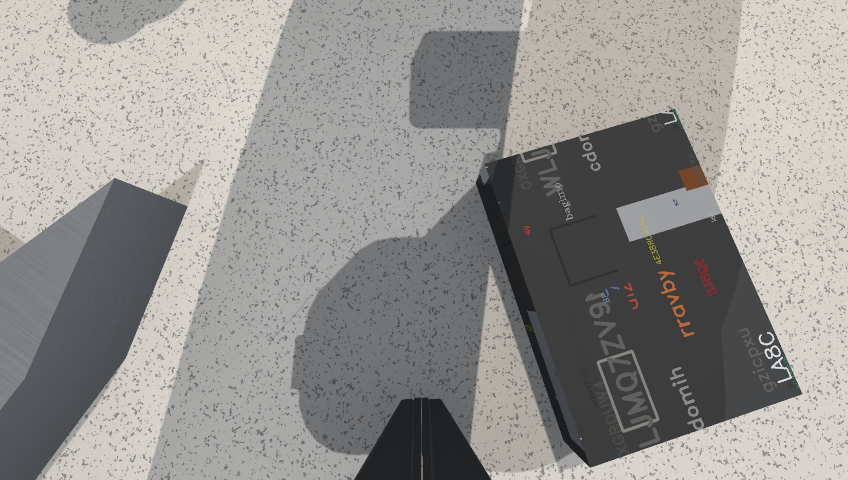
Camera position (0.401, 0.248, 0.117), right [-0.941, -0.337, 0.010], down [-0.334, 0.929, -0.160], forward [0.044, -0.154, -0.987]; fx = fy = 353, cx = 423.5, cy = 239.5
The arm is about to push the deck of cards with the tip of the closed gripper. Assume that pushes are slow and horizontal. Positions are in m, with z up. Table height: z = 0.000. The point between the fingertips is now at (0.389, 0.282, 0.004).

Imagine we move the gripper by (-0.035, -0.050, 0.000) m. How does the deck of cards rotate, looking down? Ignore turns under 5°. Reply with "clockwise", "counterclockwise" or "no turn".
no turn

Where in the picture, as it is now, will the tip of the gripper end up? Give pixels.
(579, 298)

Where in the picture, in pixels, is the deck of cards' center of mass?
(619, 275)

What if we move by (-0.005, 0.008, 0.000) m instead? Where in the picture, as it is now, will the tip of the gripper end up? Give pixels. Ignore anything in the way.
(428, 453)

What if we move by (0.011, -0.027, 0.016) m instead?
(418, 324)
